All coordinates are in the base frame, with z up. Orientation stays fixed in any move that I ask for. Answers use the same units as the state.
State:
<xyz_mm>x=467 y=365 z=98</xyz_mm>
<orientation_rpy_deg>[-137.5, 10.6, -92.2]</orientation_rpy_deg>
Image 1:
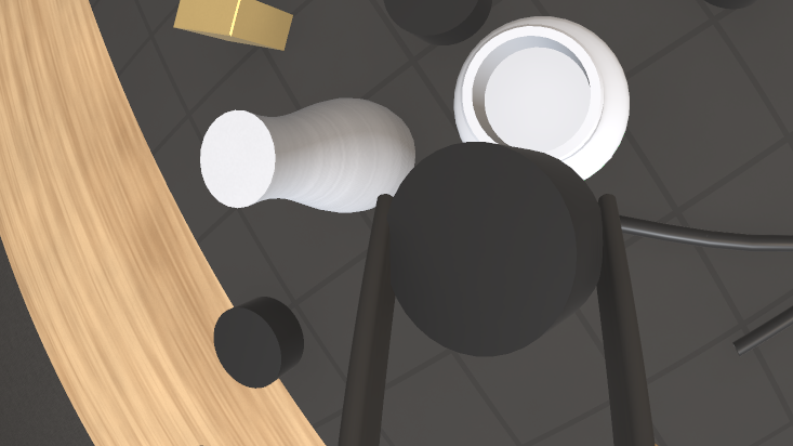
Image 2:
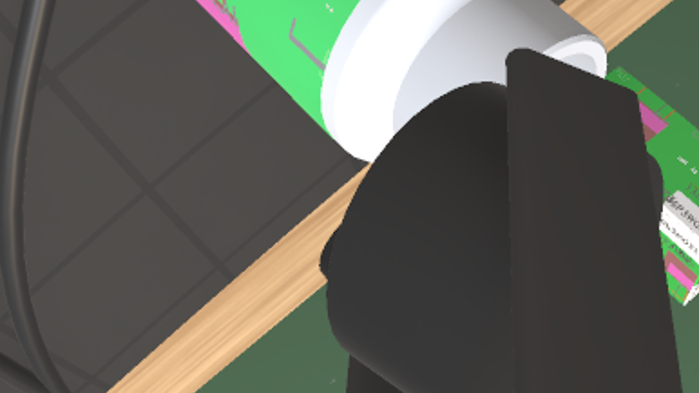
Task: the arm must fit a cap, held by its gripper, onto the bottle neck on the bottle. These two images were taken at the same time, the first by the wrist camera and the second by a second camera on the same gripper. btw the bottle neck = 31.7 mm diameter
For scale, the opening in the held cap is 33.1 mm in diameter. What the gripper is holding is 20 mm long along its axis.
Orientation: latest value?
[-137.5, 10.6, -92.2]
